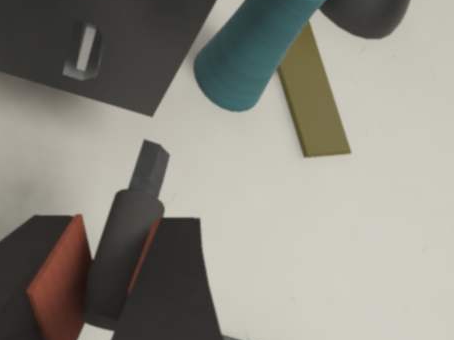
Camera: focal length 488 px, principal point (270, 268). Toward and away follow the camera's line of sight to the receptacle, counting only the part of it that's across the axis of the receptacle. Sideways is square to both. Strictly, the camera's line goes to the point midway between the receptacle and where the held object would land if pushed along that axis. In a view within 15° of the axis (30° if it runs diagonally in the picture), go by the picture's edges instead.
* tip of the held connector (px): (154, 162)
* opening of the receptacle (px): (85, 54)
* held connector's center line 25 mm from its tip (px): (110, 302)
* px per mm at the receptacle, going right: 6.6
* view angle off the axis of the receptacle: 53°
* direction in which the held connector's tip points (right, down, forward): [0.19, -0.93, 0.32]
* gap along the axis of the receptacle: 16 mm
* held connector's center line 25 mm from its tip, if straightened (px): (139, 307)
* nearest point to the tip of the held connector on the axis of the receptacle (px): (71, 140)
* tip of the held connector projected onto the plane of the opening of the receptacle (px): (162, 81)
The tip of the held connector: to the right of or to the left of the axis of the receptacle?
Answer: right
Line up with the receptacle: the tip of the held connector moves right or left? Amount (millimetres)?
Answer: left, 13 mm
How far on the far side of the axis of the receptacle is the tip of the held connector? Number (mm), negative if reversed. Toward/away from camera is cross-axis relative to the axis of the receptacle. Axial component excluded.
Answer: +2
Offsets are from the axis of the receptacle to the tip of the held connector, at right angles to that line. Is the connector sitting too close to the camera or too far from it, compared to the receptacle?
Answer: Too far
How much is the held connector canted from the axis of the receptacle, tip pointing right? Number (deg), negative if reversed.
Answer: +10
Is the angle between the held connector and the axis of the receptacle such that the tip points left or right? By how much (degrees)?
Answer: right, 10°
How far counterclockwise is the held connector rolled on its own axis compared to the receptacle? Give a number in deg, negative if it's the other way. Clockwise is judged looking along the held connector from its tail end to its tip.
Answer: +11
